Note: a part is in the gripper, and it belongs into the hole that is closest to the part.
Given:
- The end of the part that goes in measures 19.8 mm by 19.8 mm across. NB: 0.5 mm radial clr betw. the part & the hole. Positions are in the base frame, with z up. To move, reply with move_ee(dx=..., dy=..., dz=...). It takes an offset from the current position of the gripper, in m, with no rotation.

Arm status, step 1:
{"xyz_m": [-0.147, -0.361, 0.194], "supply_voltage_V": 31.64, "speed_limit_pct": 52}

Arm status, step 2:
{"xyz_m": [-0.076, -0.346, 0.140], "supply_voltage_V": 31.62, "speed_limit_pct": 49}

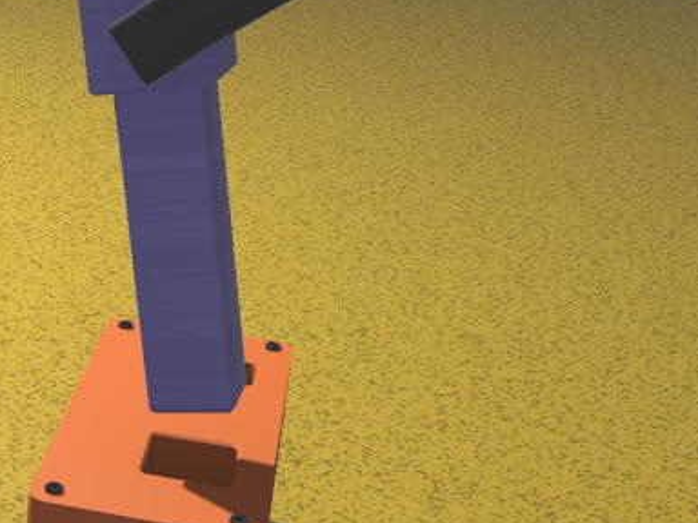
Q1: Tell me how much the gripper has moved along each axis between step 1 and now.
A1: [0.071, 0.015, -0.054]
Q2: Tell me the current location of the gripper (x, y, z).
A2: [-0.076, -0.346, 0.140]
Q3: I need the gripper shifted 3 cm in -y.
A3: move_ee(dx=0.000, dy=-0.030, dz=0.000)
